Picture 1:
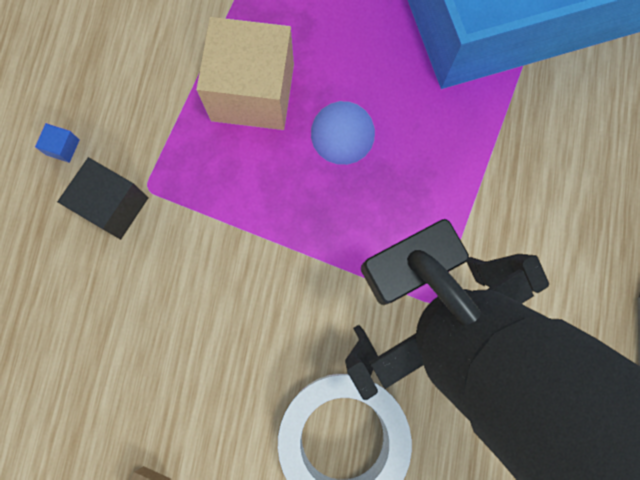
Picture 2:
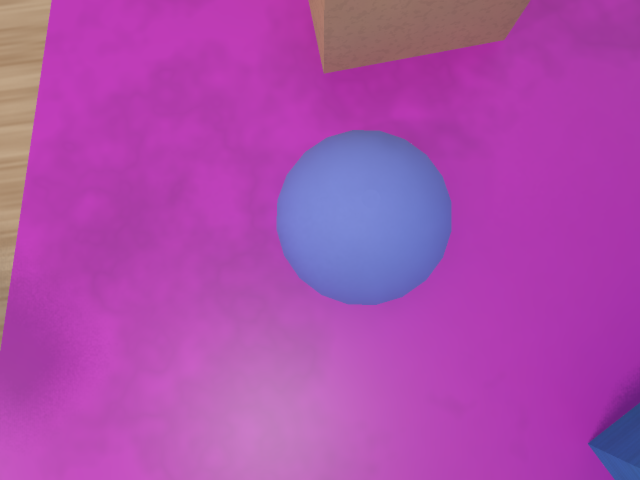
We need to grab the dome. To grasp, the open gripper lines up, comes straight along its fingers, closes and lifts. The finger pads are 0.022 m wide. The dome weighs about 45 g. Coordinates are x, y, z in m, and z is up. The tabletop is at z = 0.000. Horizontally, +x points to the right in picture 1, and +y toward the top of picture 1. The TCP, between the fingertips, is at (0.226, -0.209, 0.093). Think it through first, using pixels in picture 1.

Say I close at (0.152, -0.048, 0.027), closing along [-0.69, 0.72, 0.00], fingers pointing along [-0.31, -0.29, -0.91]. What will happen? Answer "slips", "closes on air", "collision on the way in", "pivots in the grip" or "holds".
Open fingertips: (290, 108) and (361, 179)
Their height above the table: 0.027 m
Way in: a finger hits the box at (283, 69).
Answer: collision on the way in
